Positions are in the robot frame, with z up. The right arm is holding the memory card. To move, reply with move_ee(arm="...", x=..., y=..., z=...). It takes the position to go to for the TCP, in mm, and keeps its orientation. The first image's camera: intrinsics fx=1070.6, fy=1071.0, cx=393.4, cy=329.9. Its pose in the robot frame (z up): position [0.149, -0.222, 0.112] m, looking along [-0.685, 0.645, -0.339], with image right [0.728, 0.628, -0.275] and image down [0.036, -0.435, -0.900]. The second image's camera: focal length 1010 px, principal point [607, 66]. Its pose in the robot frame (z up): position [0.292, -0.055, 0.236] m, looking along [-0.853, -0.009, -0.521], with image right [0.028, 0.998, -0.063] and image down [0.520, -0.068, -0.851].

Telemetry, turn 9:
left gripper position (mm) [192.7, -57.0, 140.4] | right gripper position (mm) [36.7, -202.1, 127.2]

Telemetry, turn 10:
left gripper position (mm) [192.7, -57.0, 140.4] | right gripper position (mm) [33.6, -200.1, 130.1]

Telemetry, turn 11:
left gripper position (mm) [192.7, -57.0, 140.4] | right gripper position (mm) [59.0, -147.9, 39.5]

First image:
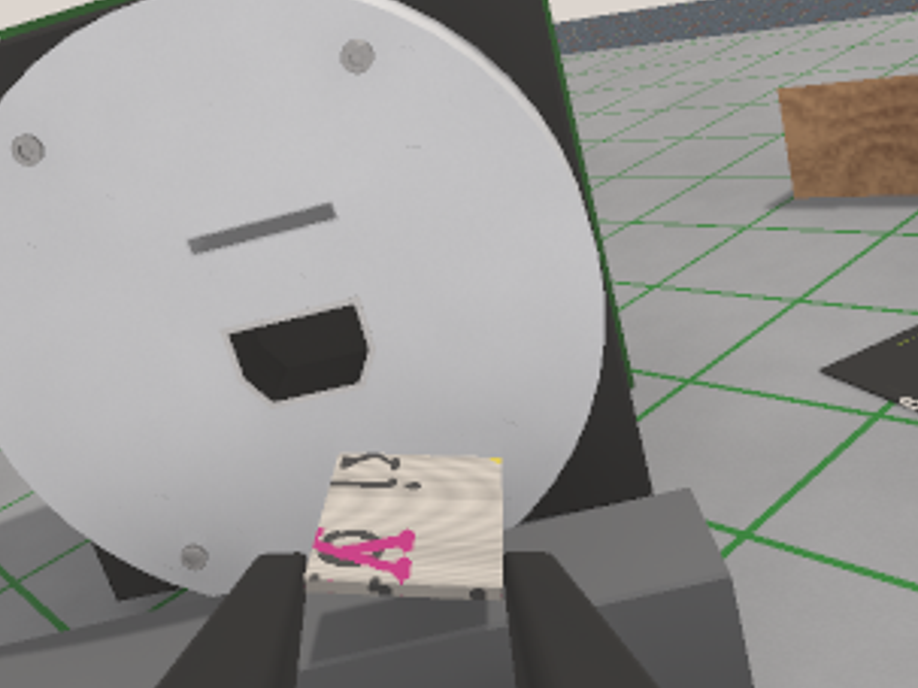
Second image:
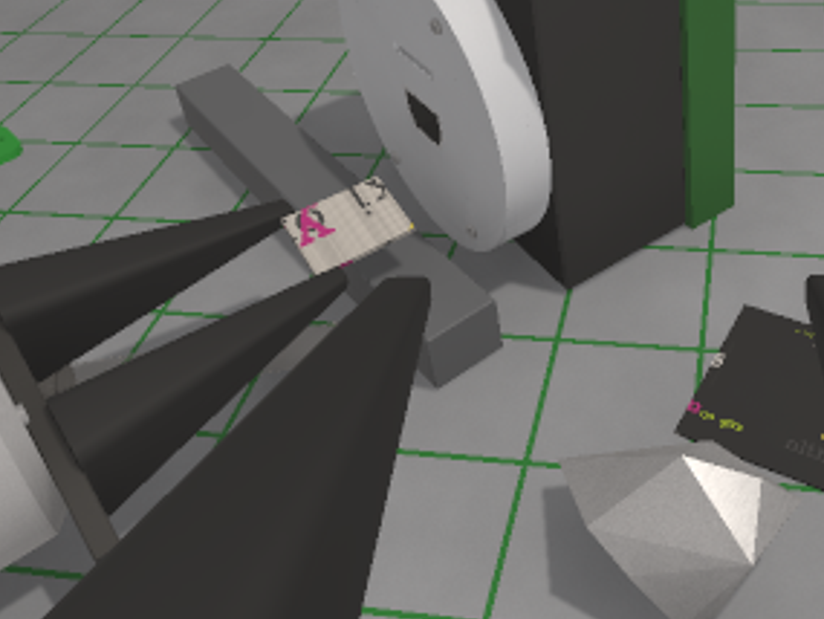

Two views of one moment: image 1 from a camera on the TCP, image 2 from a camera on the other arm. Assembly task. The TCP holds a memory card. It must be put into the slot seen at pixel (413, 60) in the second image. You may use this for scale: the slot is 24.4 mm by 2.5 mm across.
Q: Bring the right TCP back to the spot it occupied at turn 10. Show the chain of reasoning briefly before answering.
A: Now at [59.0, -147.9, 39.5]
Move by [-25.4, -52.2, 90.6]
x: 59.0 - 25.4 = 33.6
y: -147.9 - 52.2 = -200.1
z: 39.5 + 90.6 = 130.1
Answer: move_ee(arm="right", x=33.6, y=-200.1, z=130.1)
